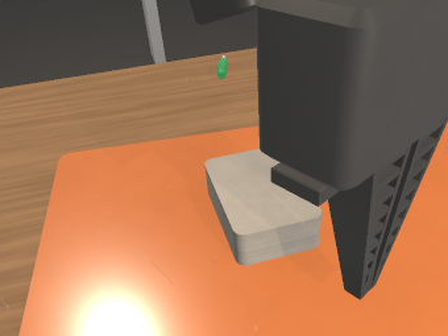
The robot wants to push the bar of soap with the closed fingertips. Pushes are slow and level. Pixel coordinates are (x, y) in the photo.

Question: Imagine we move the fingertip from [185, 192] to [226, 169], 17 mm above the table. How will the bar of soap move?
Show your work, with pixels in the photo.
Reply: In the photo, it goes mostly right.
The center of mass is at [259, 200]. Projected to the push's height, it's at [258, 192].
The push's line passes above the center of mass.
Pushing right, above the center of mass, turns it clockwise.
Answer: It slides, and turns clockwise by about 25° (seen from above).
